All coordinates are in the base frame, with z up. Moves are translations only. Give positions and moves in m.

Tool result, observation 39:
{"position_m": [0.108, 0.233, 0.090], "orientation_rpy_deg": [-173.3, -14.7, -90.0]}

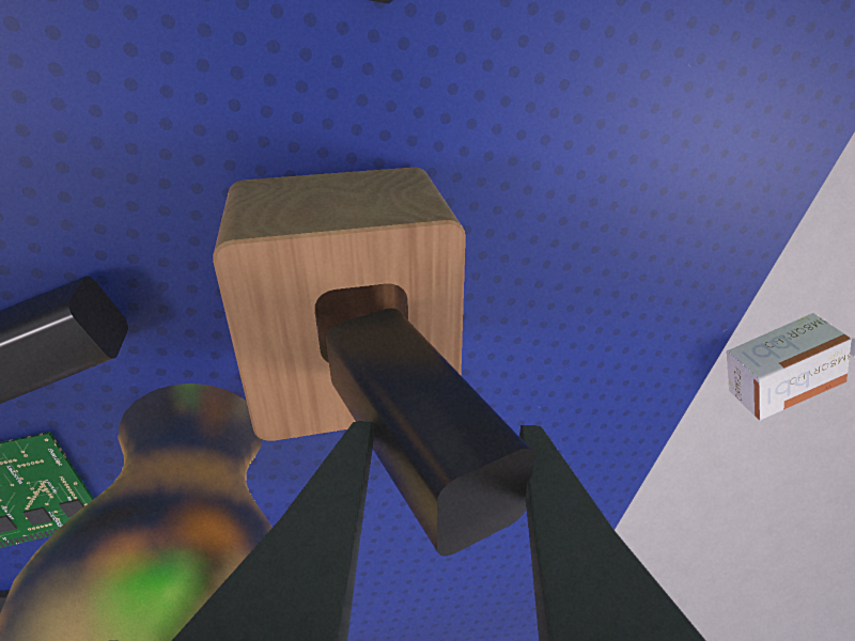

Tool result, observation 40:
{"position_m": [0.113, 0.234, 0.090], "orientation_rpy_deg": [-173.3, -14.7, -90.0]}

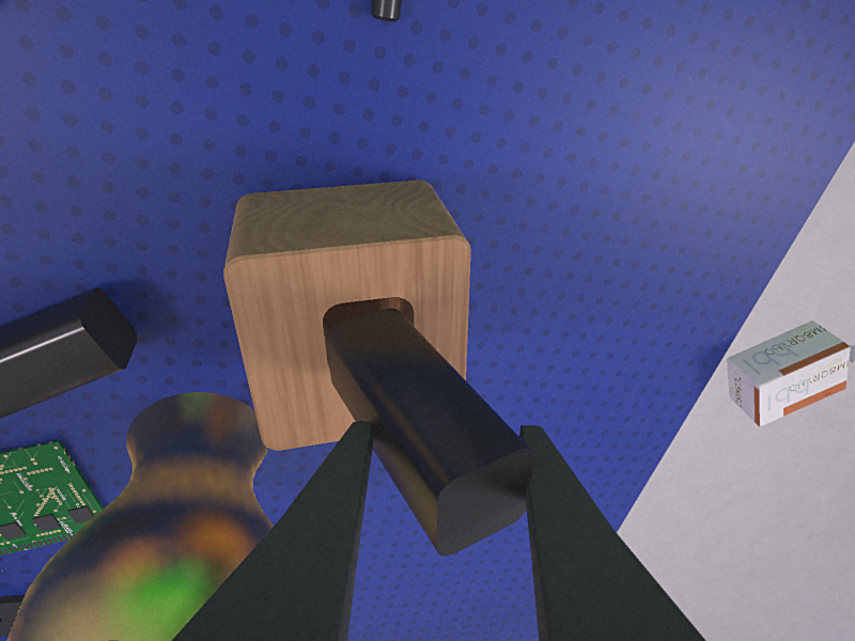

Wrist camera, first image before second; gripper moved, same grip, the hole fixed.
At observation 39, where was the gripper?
[0.108, 0.233, 0.090]

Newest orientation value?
[-173.3, -14.7, -90.0]
